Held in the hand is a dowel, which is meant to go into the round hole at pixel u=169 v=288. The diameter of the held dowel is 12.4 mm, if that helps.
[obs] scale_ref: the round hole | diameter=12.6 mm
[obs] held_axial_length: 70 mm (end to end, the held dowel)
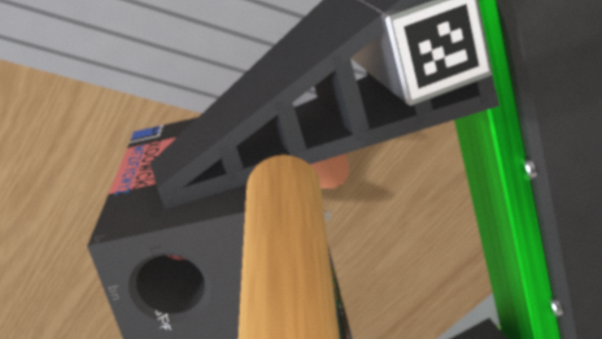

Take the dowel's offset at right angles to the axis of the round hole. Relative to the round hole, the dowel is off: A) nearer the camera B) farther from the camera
A
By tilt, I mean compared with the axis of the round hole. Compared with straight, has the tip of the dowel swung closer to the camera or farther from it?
farther
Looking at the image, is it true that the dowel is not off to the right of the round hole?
No
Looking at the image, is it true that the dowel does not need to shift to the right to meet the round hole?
Yes
